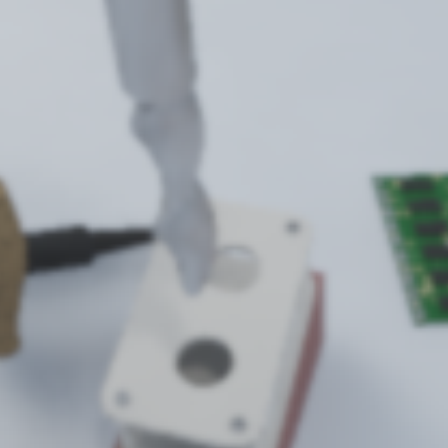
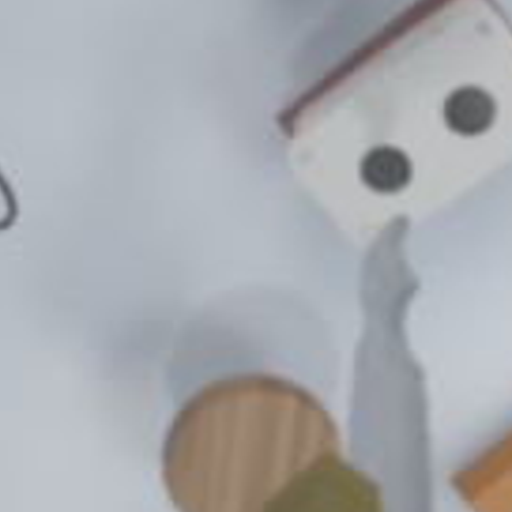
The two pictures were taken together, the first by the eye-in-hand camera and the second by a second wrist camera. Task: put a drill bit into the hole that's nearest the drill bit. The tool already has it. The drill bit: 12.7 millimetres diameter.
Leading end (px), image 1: [191, 271]
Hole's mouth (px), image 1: [204, 361]
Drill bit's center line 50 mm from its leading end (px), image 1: [165, 117]
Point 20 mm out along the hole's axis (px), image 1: [195, 319]
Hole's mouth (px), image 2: [385, 170]
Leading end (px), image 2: [391, 236]
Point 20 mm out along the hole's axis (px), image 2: [386, 198]
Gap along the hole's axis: 40 mm
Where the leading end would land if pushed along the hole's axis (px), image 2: [389, 174]
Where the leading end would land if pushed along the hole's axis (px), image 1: [210, 361]
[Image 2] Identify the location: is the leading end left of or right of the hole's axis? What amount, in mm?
Right, 1 mm
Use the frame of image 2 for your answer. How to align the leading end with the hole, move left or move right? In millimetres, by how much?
Left, 1 mm
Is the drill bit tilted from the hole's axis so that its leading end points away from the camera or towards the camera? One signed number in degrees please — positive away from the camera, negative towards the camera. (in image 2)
-2
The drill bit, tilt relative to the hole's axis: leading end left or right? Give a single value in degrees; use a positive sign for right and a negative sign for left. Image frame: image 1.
0
